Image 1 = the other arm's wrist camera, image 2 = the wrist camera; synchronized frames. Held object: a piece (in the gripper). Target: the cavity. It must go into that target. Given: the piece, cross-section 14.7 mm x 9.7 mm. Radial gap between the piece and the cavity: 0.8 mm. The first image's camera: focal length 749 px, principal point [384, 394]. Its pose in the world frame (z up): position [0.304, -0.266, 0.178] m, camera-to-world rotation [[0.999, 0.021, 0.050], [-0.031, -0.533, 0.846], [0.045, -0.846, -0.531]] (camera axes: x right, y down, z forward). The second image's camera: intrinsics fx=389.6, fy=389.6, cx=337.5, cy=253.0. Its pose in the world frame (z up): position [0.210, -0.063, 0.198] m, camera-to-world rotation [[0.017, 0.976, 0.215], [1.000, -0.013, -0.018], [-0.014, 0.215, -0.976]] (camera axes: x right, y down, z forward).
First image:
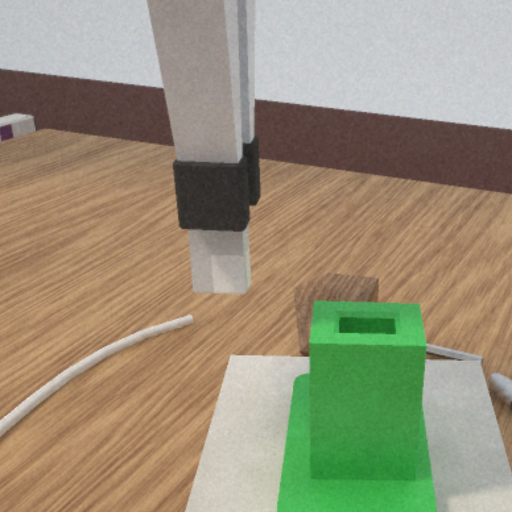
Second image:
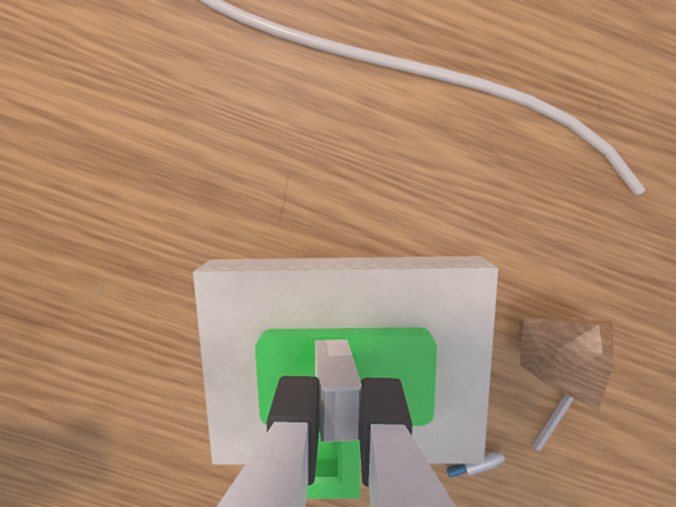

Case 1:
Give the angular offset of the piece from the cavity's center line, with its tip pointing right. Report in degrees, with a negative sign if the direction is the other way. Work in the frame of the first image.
0

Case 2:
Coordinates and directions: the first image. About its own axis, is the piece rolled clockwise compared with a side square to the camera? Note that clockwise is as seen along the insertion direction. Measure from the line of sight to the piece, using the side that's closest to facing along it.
Yes

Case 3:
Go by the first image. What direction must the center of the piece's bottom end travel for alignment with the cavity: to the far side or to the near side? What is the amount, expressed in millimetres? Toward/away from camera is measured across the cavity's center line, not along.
7.5 mm to the near side

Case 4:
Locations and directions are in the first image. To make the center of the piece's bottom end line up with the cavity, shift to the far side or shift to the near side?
Near side

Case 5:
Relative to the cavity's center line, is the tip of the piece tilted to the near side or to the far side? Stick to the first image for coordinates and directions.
Near side

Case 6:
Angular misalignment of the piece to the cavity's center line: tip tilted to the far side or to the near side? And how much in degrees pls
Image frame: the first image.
7° to the near side

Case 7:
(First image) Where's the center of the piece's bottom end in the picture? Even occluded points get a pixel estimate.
[222, 289]

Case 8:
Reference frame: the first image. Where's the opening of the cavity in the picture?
[367, 322]

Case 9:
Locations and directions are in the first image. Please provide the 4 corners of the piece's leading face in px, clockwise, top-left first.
[202, 284], [248, 285], [243, 294], [196, 293]

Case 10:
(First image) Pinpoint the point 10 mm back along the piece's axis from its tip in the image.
[220, 254]

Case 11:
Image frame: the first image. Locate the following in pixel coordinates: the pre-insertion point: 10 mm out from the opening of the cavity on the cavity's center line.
[368, 290]

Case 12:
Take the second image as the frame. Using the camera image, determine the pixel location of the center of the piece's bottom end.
[330, 361]

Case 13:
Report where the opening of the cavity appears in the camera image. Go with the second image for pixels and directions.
[321, 460]

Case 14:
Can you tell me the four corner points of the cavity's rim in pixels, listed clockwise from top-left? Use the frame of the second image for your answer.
[304, 439], [337, 439], [338, 479], [306, 480]

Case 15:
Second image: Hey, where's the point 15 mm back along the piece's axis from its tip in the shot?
[335, 387]

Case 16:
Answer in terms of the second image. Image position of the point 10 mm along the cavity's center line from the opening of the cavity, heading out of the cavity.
[319, 482]

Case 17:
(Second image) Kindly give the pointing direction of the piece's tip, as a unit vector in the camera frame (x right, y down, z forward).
[-0.11, -0.20, 0.97]

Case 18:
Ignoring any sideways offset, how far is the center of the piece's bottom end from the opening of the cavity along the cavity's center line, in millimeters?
7.1 mm

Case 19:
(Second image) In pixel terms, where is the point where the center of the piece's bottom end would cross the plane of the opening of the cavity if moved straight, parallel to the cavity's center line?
[331, 350]

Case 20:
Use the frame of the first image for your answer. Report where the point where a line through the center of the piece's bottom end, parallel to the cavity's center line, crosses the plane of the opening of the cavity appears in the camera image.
[224, 311]
